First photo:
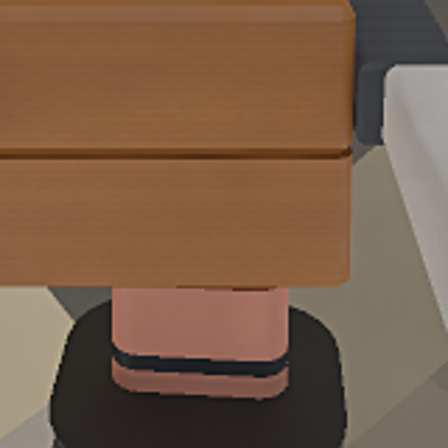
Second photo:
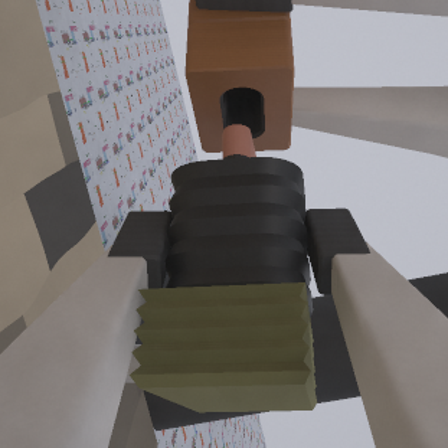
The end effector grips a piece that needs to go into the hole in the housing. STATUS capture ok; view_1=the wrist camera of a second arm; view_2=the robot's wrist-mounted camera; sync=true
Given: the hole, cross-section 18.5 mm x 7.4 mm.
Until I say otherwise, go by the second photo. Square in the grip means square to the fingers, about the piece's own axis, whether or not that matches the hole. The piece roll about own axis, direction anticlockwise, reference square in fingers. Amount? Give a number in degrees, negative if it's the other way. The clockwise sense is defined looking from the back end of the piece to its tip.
8
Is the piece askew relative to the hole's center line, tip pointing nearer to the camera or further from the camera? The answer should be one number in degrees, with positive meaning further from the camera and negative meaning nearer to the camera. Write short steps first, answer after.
If it were straight, the piece would be seen about 60° from end-on
It's seen about 60° from end-on
Its back end leans 60 - 60 = 0°
Answer: 0
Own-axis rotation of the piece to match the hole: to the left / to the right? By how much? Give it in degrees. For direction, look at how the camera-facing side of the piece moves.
5° right
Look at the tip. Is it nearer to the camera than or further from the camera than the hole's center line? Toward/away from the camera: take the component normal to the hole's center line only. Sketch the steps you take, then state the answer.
The second photo: tip at [240, 144], hole at [243, 115]
The first photo: tip at [199, 272], hole at [165, 226]
Let g be the gap along the axis, d the offset away from the second photo's camera, and s the offset to the right in the second photo
s ≈ -0.6 mm
In the second photo it looks 5.9 mm out along the axis: 0.84 g + 0.54 d = 5.9
In the first photo it looks 3.2 mm across the axis (right is positive): 1.0 d + 0.04 s = 3.2
Solving: g = 5.0 mm, d = 3.2 mm
Answer: further
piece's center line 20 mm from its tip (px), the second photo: [240, 239]
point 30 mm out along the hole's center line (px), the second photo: [245, 260]
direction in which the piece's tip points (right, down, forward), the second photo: [-0.01, -0.85, 0.53]
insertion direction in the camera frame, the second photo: [-0.01, -0.85, 0.53]
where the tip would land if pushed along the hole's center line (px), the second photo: [240, 124]
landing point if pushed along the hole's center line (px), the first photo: [200, 222]
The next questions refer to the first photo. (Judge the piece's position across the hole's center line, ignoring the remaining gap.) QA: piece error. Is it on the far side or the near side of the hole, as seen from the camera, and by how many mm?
Far side, 0.8 mm
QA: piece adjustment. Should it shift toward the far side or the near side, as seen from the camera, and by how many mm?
Near side, 0.8 mm
